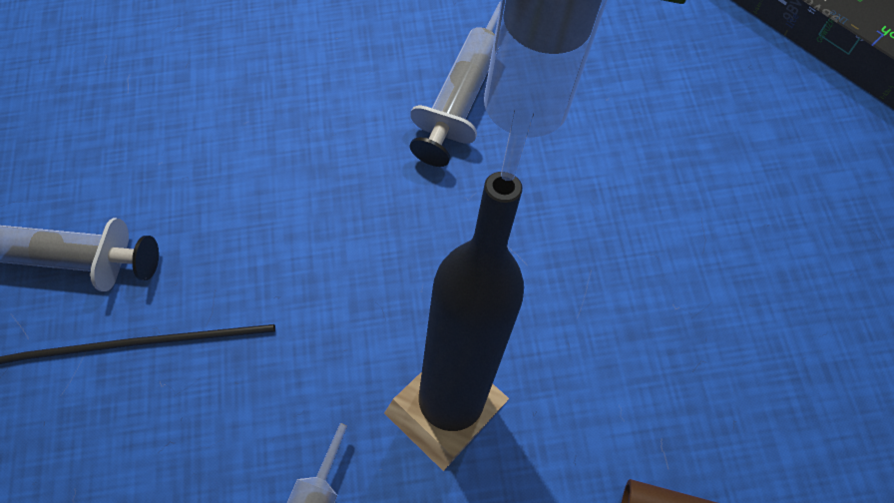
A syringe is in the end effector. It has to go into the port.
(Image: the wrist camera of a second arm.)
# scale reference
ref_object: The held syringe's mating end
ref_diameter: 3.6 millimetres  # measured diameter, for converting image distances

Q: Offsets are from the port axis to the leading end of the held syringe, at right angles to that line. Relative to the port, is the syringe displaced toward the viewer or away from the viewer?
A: Toward the viewer
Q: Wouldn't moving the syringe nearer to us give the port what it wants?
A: No
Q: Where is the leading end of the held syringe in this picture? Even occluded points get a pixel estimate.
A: (507, 175)
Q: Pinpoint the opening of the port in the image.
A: (503, 185)
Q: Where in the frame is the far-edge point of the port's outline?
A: (505, 176)
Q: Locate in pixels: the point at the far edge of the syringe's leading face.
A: (509, 169)
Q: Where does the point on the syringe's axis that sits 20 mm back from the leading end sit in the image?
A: (523, 112)
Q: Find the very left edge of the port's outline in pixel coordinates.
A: (492, 182)
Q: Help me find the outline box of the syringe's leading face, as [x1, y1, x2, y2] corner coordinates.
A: [500, 169, 514, 180]
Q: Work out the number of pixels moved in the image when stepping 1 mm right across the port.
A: 4.7
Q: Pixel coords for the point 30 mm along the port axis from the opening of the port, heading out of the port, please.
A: (528, 83)
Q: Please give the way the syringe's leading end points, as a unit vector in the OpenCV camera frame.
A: [-0.07, 0.46, 0.89]
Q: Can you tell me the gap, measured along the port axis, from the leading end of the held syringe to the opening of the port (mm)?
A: 6
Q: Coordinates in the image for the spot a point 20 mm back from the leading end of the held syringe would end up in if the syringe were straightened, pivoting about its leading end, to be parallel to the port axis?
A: (524, 106)
